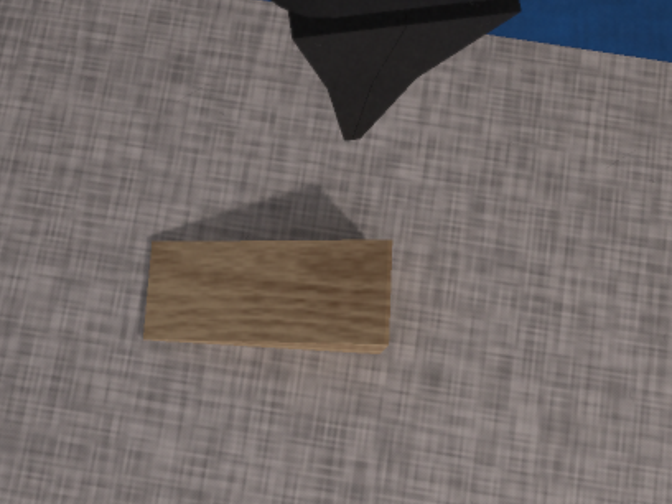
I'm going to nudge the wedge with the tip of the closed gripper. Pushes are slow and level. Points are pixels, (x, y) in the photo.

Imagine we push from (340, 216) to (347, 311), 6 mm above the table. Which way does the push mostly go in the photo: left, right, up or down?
down

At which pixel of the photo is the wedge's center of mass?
(298, 295)

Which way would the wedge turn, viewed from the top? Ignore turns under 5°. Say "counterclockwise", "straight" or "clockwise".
clockwise
